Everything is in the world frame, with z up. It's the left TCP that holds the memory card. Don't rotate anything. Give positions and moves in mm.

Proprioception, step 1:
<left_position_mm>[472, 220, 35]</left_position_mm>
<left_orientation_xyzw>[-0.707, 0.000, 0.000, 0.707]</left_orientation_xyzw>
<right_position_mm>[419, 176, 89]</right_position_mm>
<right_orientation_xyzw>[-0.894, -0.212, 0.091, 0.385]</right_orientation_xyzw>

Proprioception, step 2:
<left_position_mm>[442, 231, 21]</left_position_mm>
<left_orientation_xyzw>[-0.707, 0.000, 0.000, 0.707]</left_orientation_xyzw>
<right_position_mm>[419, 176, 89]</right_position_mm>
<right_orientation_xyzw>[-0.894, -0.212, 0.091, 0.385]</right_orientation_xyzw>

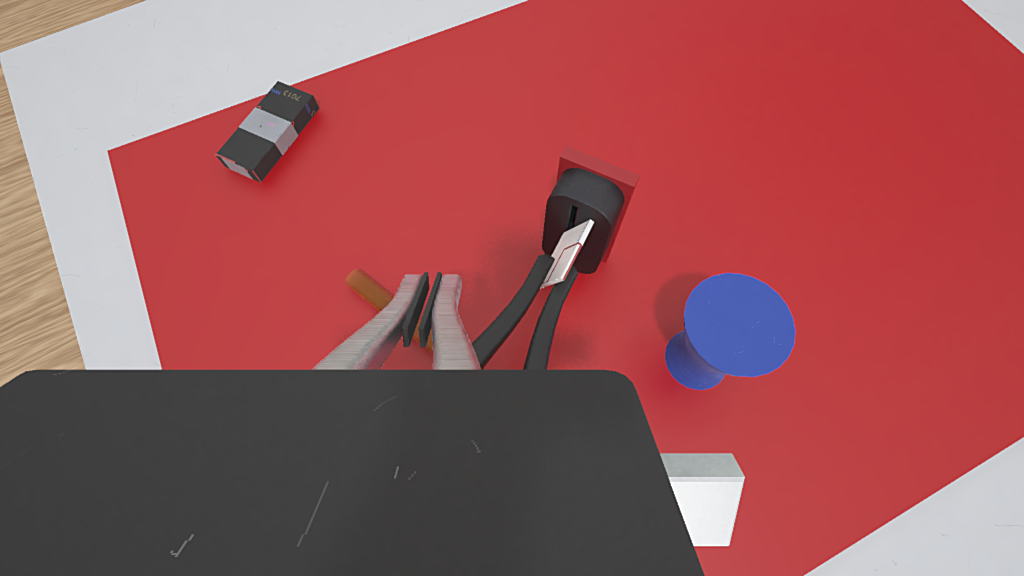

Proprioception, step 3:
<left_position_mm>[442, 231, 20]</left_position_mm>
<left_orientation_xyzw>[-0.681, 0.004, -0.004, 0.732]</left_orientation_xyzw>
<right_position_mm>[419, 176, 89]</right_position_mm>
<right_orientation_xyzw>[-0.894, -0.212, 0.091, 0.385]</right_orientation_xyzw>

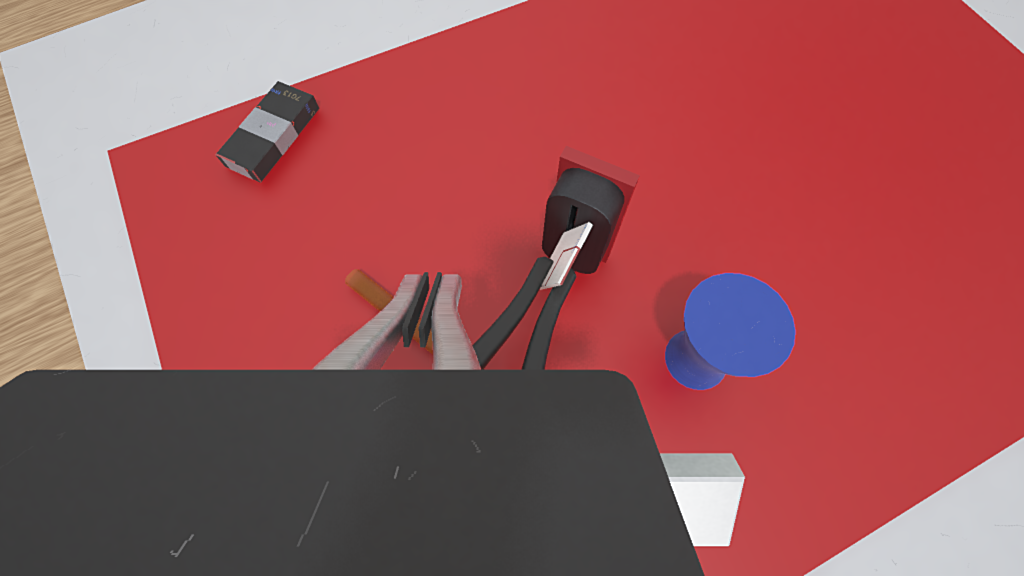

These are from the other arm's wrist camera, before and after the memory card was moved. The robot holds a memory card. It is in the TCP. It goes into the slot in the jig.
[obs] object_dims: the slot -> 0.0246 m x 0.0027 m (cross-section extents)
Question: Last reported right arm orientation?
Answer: [-0.894, -0.212, 0.091, 0.385]
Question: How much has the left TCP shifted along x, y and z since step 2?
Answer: [0, 0, -1]
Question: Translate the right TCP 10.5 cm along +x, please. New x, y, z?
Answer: [524, 176, 89]
